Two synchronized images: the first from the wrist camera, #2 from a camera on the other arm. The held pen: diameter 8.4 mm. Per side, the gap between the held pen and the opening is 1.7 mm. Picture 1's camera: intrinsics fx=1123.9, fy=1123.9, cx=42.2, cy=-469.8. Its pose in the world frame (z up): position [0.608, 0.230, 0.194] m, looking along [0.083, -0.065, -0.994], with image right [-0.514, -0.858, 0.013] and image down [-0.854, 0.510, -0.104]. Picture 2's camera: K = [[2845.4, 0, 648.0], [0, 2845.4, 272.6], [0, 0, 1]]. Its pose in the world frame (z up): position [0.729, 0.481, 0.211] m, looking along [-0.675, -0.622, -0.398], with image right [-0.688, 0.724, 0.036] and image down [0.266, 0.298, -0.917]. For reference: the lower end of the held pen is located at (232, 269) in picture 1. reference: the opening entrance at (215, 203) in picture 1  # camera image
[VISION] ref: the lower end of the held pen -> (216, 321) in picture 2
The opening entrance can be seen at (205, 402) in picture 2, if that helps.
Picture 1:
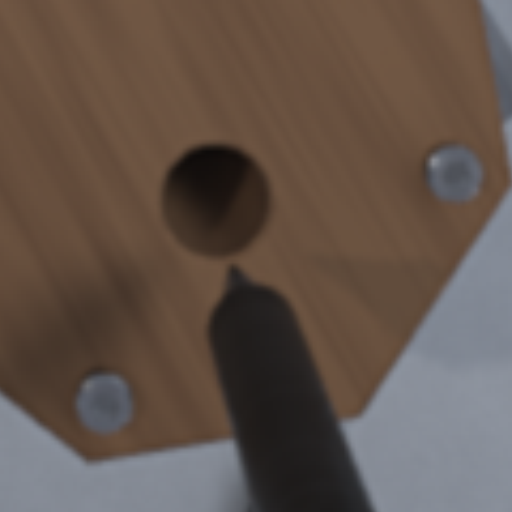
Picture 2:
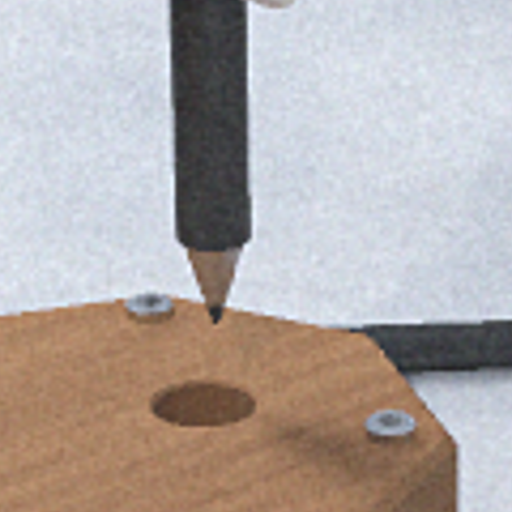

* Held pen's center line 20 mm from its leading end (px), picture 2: (211, 158)
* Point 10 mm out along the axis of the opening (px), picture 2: (202, 323)
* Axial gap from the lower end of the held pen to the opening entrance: 10.1 mm
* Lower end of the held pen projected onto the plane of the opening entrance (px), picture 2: (218, 401)
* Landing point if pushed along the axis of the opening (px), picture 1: (215, 217)
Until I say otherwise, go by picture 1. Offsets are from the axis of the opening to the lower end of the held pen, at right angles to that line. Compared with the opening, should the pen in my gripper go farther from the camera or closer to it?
It should go closer to the camera.
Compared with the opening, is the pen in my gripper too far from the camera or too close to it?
It's too far from the camera.
